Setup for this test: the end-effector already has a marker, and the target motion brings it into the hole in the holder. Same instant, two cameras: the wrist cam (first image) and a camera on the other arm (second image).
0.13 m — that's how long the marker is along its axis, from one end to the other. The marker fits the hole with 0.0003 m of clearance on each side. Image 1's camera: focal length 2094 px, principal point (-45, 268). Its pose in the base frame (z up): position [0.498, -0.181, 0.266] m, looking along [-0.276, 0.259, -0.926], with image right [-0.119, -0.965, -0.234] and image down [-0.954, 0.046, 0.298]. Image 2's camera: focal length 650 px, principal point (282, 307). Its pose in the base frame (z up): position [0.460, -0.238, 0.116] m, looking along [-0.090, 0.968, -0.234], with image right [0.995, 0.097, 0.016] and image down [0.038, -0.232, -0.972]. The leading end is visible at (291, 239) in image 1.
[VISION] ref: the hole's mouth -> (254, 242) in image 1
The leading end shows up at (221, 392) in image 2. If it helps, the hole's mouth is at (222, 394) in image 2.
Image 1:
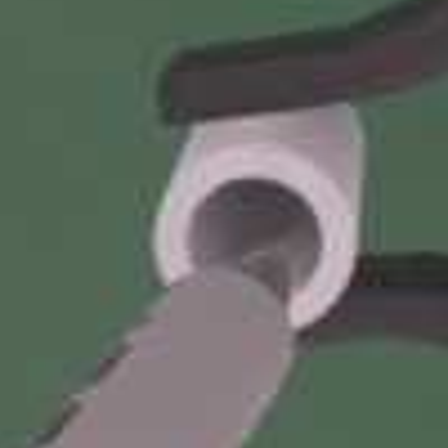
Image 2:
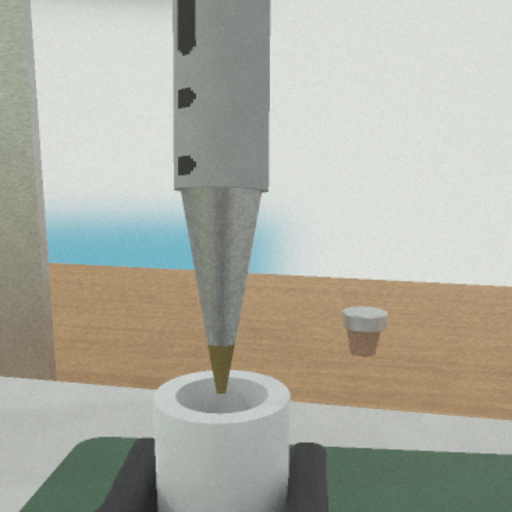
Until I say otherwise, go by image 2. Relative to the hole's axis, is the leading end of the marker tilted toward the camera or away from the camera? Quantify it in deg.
Toward, 9°
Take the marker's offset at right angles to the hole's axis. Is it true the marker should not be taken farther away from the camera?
No
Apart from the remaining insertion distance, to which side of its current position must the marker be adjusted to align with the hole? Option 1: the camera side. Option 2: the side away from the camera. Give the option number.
2
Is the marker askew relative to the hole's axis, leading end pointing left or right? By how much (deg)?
Left, 1°
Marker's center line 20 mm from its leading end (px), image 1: (237, 315)
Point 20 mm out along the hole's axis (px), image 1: (236, 312)
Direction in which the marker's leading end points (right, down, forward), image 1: [0.36, -0.32, 0.88]
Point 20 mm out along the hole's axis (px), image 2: (220, 244)
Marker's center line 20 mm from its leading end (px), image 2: (221, 233)
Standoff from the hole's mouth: 1.6 mm
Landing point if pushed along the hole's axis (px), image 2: (221, 404)
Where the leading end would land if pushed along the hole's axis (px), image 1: (292, 234)
